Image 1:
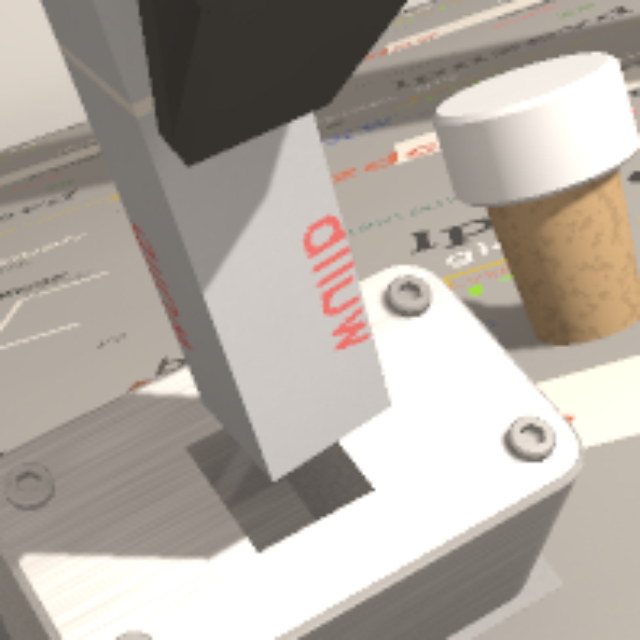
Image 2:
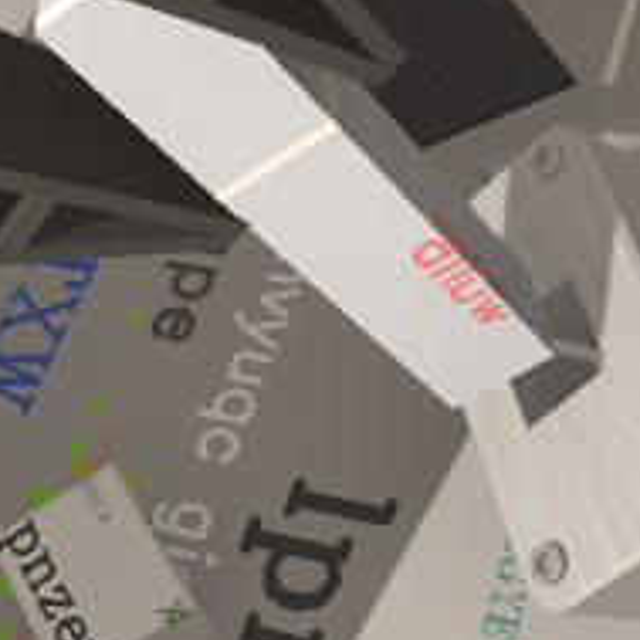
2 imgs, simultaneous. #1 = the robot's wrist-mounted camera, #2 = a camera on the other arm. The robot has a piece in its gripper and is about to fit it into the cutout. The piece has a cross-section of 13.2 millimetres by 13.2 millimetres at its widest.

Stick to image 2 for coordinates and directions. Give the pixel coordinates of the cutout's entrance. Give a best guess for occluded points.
(549, 352)
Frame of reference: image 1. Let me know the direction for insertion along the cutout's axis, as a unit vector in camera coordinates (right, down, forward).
[0.00, 0.57, 0.82]
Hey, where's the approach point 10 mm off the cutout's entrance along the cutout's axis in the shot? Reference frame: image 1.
(286, 415)
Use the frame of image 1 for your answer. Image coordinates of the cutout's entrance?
(279, 468)
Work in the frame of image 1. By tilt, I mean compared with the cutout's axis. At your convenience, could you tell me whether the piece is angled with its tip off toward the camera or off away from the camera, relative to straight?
Toward
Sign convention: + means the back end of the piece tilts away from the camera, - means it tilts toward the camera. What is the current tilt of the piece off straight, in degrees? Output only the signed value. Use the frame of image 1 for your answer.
+8
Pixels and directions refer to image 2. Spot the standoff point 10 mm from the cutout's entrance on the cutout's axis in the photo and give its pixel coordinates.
(492, 334)
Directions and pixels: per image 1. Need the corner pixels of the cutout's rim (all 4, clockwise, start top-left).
(184, 447), (298, 389), (375, 489), (258, 553)
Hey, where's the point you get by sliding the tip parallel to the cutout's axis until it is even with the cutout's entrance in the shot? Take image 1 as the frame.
(289, 463)
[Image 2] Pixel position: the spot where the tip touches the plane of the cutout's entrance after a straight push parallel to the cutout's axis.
(552, 360)
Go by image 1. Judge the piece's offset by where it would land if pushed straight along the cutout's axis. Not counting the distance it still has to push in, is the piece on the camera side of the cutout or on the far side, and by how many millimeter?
On the far side, 1 mm.
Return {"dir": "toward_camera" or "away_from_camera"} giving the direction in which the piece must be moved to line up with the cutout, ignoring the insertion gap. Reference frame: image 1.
{"dir": "toward_camera"}
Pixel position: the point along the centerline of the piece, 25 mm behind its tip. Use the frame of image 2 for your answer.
(374, 221)
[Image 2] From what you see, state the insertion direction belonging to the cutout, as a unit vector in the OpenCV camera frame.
[0.65, 0.17, 0.74]
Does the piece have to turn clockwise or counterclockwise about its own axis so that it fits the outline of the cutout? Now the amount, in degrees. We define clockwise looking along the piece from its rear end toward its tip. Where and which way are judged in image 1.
0°
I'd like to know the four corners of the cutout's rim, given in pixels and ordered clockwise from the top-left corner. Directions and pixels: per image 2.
(494, 339), (570, 274), (609, 366), (528, 430)
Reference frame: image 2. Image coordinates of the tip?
(494, 342)
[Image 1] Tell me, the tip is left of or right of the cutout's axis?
Right
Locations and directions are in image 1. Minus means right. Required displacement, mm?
1 mm
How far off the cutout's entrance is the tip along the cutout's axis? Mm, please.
10 mm
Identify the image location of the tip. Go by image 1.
(296, 410)
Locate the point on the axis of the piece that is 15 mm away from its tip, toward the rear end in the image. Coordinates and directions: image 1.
(258, 297)
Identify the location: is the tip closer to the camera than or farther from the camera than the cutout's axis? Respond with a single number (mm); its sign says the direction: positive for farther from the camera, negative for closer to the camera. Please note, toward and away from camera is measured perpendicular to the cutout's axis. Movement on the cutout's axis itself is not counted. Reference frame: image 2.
-1
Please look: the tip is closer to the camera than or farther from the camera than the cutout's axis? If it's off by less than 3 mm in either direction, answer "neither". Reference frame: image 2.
neither
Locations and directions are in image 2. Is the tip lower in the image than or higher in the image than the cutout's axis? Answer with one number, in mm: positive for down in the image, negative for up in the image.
+1
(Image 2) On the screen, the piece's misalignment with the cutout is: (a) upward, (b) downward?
(b) downward
